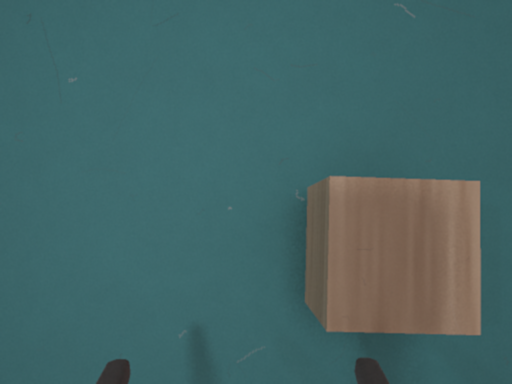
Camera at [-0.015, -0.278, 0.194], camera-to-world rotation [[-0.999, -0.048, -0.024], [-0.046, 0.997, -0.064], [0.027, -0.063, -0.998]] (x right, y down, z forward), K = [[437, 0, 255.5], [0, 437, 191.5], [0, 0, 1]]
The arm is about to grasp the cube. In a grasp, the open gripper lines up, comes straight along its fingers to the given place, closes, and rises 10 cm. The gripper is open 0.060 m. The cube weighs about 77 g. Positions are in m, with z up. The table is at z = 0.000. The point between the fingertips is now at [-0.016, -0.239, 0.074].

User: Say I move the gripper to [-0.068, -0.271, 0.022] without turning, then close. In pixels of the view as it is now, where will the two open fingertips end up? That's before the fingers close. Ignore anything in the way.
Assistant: [301, 243] and [453, 244]

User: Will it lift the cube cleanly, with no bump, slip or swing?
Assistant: Yes.
